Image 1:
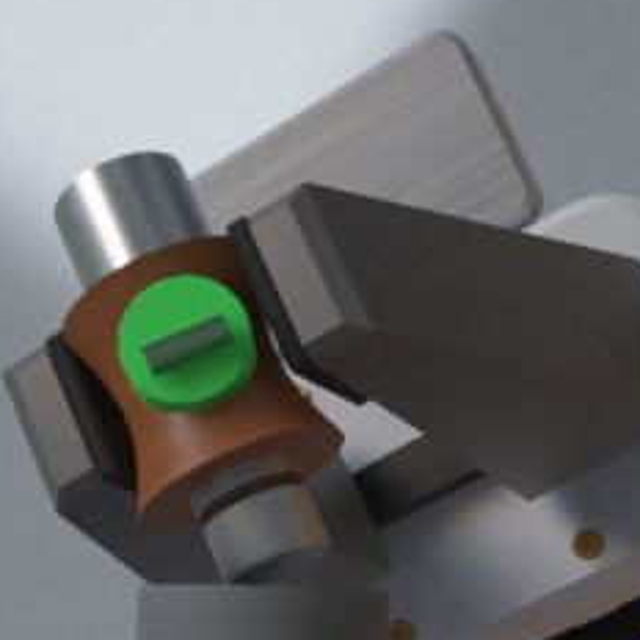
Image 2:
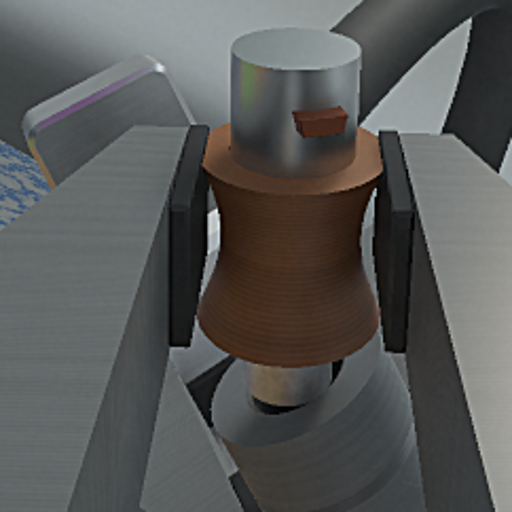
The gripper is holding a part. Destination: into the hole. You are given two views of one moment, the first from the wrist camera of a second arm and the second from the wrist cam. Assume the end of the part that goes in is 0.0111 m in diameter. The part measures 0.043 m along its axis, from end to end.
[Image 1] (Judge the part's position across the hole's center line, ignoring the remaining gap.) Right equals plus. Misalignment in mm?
1.5 mm
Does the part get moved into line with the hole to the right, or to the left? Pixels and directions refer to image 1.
left
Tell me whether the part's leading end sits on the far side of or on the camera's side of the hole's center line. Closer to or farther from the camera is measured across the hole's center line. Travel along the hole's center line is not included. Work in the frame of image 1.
far side
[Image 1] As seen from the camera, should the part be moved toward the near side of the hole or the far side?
near
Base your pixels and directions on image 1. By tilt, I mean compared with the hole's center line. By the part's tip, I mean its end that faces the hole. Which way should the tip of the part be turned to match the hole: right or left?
Left
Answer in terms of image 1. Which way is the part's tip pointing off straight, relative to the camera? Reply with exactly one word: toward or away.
toward
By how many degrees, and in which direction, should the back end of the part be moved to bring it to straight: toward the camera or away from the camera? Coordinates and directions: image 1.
10°, toward the camera
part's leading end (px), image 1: [279, 566]
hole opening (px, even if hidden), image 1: [263, 590]
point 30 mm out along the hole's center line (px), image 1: [271, 276]
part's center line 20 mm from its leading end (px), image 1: [202, 387]
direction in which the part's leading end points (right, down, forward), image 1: [0.39, 0.90, -0.20]
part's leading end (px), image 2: [286, 378]
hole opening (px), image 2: [295, 372]
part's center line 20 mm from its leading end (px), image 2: [290, 231]
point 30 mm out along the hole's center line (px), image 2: [190, 177]
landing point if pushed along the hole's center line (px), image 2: [295, 393]
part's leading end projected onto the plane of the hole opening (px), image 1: [279, 592]
